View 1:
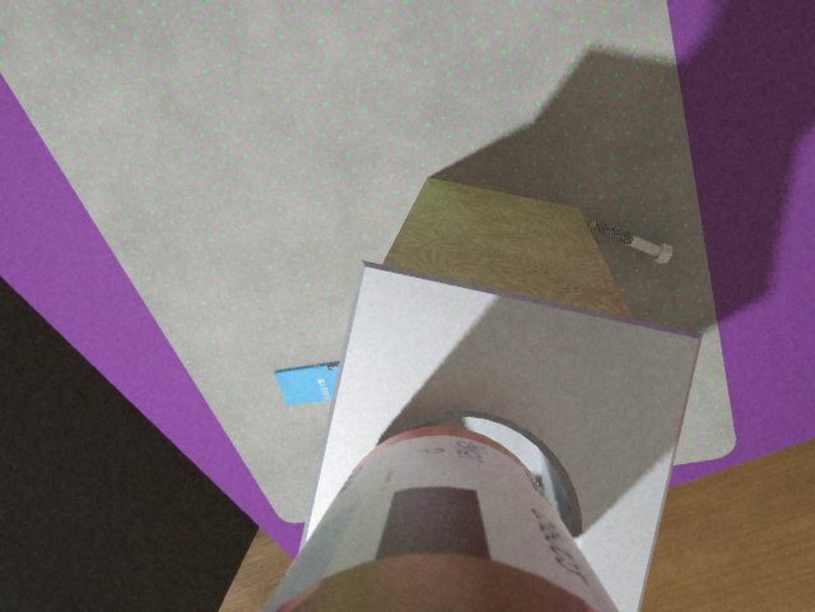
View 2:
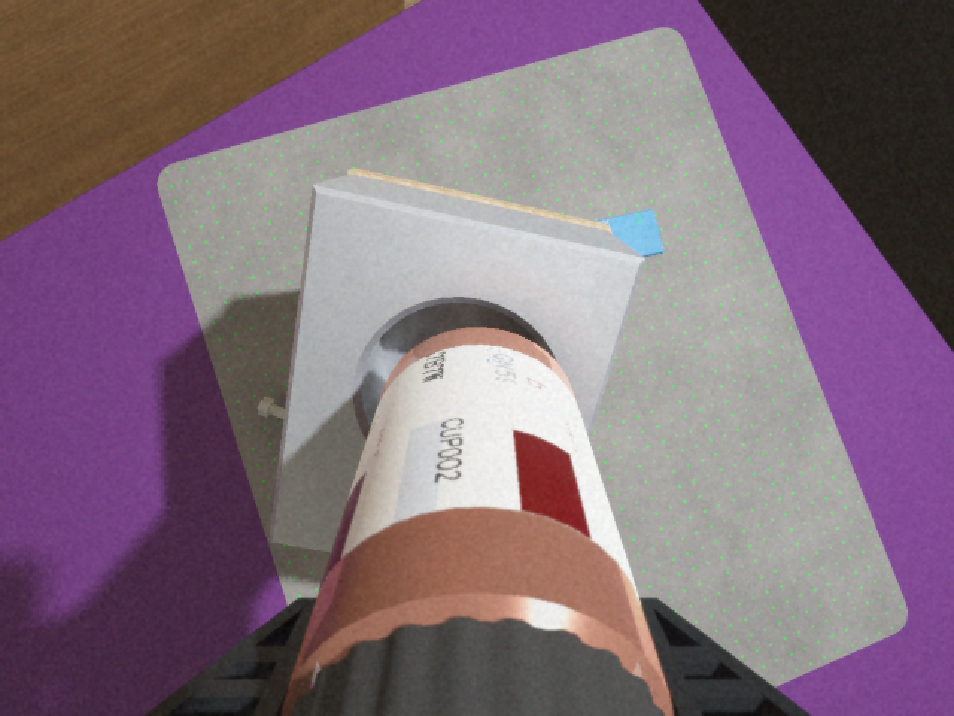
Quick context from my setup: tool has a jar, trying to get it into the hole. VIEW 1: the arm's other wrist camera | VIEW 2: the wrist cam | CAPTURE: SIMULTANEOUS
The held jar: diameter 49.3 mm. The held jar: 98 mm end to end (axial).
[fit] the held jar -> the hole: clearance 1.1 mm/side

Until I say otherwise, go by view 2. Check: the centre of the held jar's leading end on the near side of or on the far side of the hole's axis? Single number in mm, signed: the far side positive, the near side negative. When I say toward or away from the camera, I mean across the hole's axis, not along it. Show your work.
View 2: leading end at (477, 415), hole at (457, 399)
View 1: leading end at (441, 535), hole at (463, 527)
Let g be the gap along the axis, d the offset away from view 2's camera, and s the offset to the right in view 2
s ≈ 5.3 mm
In view 2 it looks 3.7 mm out along the axis: 0.41 g + 0.91 d - 0.04 s = 3.7
In view 1 it looks 1.5 mm out along the axis: 0.41 g - 0.91 d - 0.12 s = 1.5
Solving: g = 7.4 mm, d = 1.0 mm
Answer: 1.0
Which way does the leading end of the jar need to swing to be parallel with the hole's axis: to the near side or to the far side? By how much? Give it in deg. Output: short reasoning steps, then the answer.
If it were straight, the jar would be seen about 26° from end-on
It's seen about 29° from end-on
Its rear end leans 29 - 26 = 3° to the far side, so its leading end points to the near side
Answer: Far side, 3°
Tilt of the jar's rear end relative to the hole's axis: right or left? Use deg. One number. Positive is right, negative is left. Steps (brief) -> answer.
Leading end at (477, 415)
50 mm back along its center line: (477, 554)
If it were straight, that would be at (477, 538)
The difference has a component of 0.8 px right
At about 5.67 px/mm, that's 0.8 / 5.67 = 0.1 mm
Its rear end leans asin(0.1 / 50) = 0° that way
Answer: 0
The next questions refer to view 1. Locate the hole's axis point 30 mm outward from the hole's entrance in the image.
(470, 601)
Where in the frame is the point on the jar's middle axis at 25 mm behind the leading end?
(441, 591)
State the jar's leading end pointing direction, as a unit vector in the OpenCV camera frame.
[0.06, 0.06, 1.00]
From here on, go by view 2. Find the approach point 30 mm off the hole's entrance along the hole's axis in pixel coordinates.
(453, 455)
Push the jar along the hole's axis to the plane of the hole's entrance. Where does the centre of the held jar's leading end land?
(477, 403)
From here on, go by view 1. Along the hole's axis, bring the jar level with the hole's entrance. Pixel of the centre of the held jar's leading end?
(441, 521)
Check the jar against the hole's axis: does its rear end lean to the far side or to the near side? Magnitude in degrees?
Near side, 4°
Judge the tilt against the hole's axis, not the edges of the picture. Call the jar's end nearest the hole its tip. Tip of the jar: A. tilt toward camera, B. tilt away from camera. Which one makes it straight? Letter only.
A
